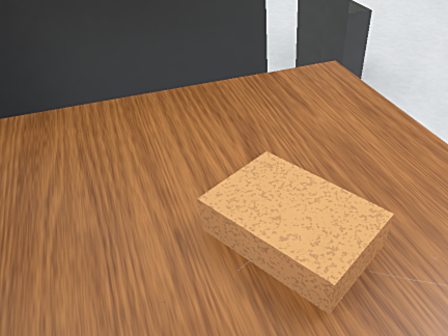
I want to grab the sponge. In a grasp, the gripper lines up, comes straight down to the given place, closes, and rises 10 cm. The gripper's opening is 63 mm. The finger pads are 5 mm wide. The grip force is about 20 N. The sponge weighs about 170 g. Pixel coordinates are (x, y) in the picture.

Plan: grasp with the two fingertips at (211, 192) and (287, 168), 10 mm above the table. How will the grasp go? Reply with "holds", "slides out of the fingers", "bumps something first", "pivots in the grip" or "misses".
slides out of the fingers
